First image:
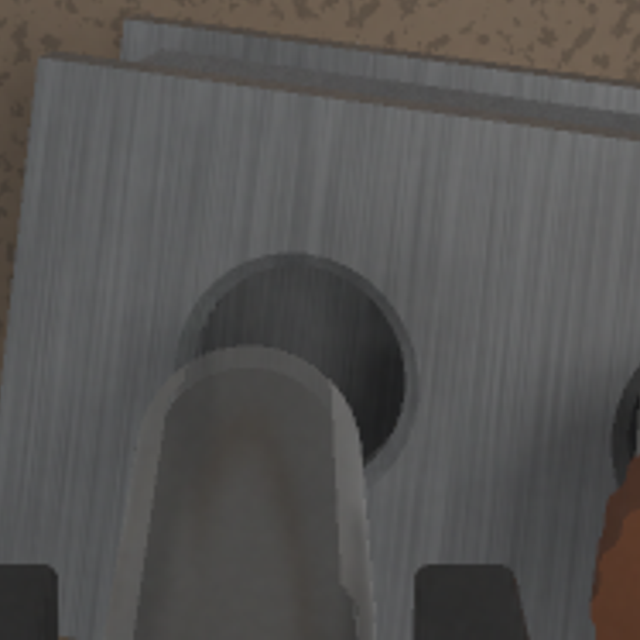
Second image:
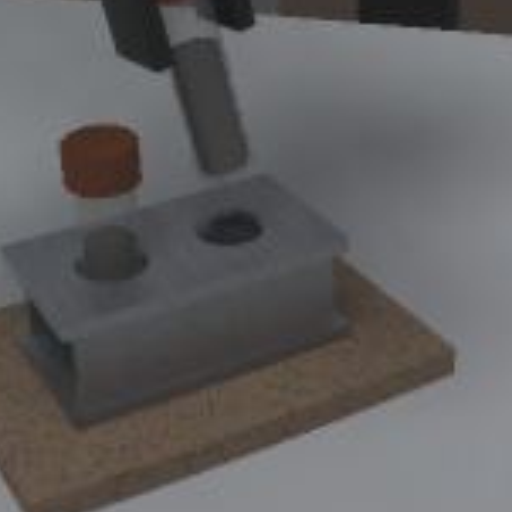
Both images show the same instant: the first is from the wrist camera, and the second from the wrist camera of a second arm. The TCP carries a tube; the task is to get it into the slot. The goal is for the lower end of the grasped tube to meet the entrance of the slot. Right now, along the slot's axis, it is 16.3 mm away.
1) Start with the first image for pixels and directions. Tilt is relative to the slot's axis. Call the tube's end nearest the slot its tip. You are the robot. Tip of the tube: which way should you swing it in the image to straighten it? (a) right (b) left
a
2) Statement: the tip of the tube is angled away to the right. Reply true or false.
false
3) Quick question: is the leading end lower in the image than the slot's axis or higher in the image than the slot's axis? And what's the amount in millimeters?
0.0 mm
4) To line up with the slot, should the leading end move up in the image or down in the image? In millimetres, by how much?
0.0 mm
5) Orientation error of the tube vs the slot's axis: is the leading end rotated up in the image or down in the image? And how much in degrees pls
Up, 5°
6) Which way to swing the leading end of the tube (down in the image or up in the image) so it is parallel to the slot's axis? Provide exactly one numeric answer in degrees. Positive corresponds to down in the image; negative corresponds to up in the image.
+5
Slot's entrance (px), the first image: (295, 380)
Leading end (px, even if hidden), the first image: (249, 451)
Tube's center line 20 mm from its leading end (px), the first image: (242, 604)
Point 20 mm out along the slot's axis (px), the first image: (236, 471)
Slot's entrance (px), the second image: (229, 227)
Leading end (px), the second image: (226, 166)
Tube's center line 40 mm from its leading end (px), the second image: (181, 11)
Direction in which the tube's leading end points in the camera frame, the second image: [0.22, 0.91, 0.36]
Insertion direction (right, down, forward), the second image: [0.02, 0.94, 0.33]
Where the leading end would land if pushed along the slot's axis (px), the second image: (229, 227)
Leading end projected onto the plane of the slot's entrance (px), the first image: (295, 379)
